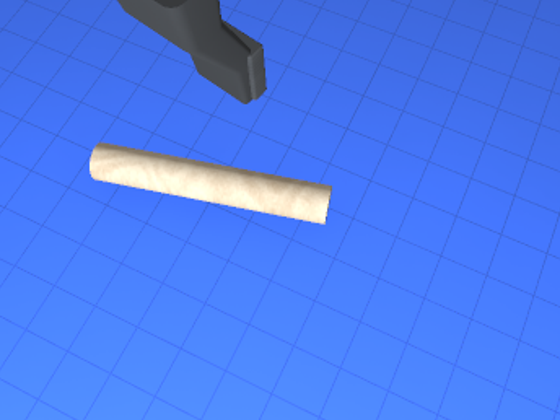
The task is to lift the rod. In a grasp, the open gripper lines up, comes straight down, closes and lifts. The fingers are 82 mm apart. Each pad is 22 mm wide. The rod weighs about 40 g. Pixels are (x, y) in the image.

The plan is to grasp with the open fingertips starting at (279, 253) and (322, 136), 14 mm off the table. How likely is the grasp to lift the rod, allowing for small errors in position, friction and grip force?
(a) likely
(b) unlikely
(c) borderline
c
